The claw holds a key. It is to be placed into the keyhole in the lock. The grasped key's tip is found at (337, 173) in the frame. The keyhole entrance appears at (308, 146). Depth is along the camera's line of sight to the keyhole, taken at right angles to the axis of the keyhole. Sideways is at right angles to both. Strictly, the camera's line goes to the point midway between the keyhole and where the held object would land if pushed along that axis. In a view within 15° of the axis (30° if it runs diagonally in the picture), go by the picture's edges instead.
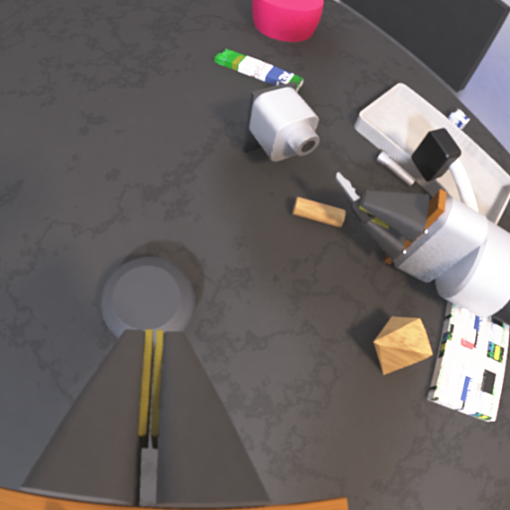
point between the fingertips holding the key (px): (359, 203)
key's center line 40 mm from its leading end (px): (368, 215)
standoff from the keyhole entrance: 32 mm
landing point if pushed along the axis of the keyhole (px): (315, 144)
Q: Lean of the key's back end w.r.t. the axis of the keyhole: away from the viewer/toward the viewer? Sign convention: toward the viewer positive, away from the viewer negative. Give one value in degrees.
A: -10
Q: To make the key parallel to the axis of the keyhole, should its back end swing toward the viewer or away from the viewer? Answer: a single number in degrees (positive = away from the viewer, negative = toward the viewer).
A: -10
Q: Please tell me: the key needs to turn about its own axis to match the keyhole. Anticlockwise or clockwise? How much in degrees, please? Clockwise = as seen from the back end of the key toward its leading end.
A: Can't tell exactly from this view: somewhere between 17 degrees clockwise and 30 degrees anticlockwise. A closer look or another angle would help.
